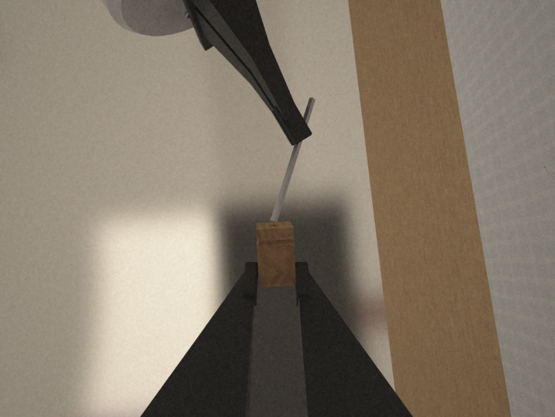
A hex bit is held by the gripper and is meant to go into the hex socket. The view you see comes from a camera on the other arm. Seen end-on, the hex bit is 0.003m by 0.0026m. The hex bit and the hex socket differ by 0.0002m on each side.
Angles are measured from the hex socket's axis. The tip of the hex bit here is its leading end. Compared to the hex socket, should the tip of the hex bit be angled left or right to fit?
Right.
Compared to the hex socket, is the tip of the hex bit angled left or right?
Left.
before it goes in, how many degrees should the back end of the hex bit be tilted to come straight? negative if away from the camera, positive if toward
+21°
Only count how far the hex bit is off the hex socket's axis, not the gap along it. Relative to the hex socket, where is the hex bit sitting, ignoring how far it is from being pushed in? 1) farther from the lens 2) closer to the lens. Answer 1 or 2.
2
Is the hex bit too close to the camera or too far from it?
Too close
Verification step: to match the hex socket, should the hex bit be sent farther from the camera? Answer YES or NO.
YES
